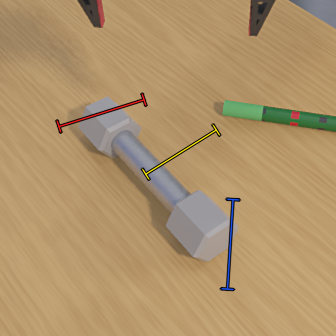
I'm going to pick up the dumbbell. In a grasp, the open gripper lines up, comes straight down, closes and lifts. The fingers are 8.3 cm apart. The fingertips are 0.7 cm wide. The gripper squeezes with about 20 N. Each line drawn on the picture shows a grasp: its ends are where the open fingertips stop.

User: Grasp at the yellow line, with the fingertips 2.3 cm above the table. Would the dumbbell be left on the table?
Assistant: Yes.
